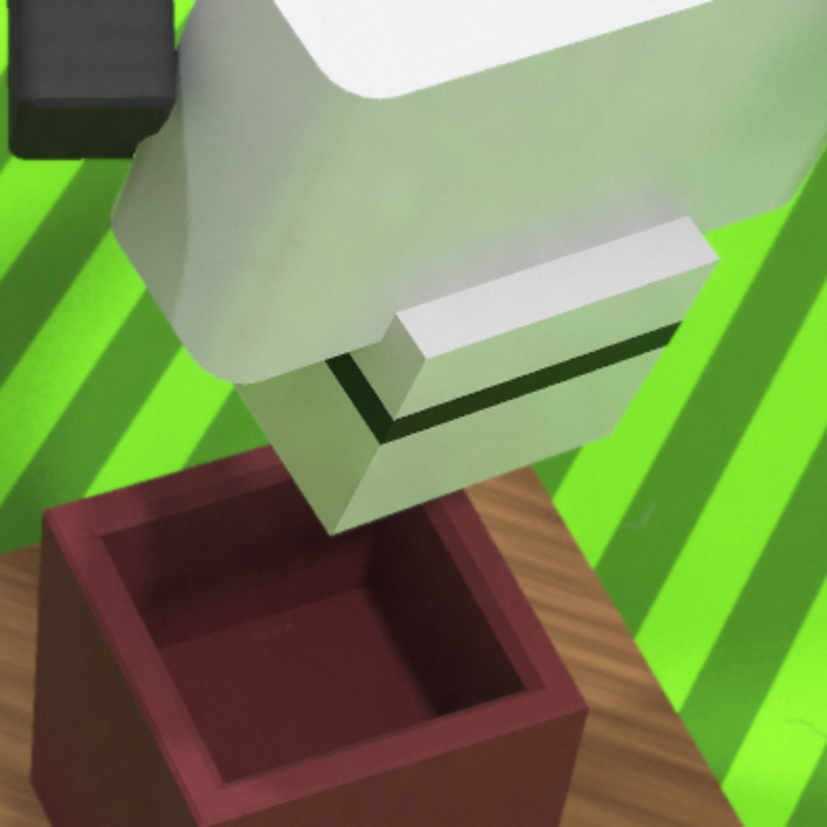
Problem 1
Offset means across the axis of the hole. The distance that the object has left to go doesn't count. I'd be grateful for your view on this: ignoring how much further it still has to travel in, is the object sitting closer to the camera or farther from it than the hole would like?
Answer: farther

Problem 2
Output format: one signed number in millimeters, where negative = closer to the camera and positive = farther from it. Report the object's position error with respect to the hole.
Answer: 4.9

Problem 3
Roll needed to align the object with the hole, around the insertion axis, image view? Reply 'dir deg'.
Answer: cw 9

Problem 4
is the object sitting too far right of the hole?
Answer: yes

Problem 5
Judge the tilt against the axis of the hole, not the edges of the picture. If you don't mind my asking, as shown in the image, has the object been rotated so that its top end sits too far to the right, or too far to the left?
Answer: Its top end sits 12° too far to the right.

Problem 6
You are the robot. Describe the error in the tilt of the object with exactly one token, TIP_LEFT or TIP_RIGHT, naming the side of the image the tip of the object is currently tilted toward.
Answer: TIP_LEFT
